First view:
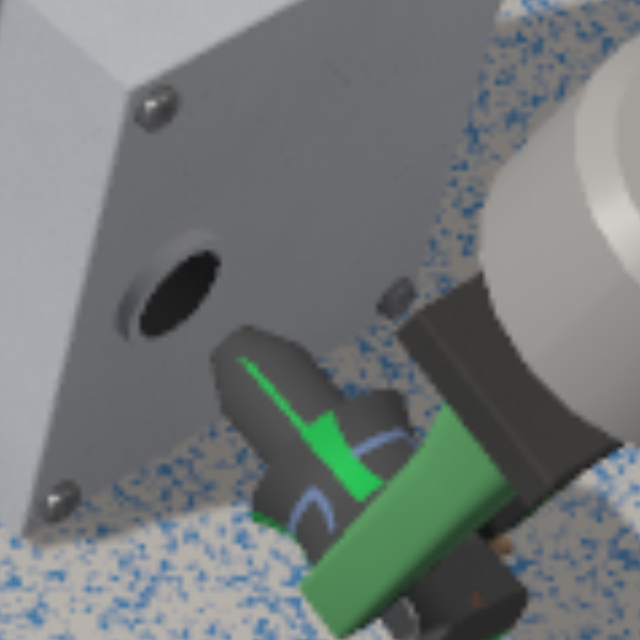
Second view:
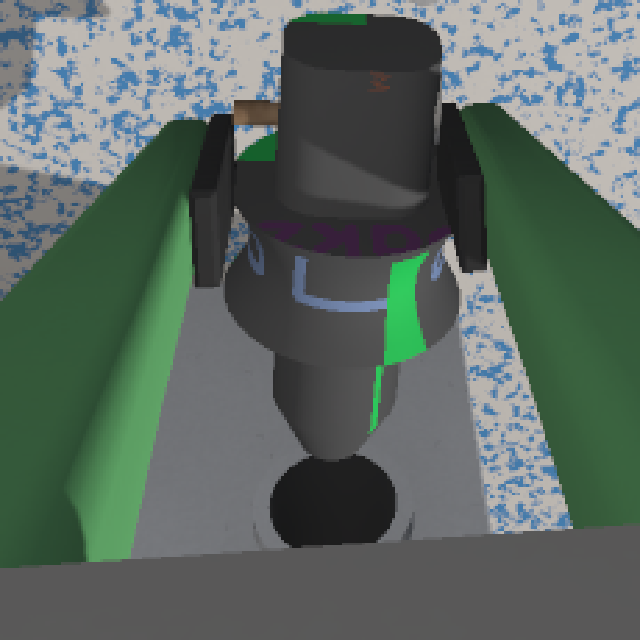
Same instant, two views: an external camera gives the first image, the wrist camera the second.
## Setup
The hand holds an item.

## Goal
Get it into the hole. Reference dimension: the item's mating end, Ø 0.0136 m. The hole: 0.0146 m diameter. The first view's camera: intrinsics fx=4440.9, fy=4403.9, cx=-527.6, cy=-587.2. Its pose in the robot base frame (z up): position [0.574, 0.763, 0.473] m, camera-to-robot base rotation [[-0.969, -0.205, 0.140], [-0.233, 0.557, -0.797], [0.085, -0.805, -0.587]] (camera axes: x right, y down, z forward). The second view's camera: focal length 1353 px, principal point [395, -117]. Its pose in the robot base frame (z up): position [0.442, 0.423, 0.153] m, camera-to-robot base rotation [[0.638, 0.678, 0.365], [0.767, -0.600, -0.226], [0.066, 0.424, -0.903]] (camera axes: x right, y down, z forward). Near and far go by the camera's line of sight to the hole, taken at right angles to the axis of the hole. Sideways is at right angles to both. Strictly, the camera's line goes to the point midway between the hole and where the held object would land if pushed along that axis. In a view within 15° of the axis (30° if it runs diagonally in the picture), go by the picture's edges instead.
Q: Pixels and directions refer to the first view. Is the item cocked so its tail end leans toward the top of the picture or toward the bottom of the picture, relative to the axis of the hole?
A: down

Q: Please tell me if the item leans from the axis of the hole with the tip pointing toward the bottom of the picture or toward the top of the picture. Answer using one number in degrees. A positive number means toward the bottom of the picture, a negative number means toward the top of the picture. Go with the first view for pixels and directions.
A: -8

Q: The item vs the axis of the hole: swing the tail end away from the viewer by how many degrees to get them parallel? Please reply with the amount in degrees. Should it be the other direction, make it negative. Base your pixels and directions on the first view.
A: 0

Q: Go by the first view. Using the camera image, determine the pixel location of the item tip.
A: [232, 344]

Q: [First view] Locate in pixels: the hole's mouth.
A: [179, 294]

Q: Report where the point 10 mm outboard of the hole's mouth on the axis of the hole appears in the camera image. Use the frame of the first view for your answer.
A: [233, 342]

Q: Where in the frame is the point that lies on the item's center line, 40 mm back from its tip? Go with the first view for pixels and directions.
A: [431, 577]

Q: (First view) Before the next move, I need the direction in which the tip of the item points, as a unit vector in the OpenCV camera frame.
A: [-0.52, -0.60, 0.61]

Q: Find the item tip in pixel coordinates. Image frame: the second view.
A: [330, 436]

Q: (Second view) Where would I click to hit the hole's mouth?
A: [333, 502]

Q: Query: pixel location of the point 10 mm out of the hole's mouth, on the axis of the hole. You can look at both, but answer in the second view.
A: [329, 438]

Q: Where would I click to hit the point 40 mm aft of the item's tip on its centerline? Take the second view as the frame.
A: [356, 121]

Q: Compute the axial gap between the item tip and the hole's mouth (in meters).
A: 0.0100 m

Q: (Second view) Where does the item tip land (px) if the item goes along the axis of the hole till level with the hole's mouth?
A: [334, 500]

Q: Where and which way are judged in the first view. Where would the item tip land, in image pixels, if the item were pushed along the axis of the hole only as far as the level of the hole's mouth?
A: [178, 297]

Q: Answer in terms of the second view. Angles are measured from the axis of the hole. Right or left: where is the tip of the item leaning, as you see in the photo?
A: left
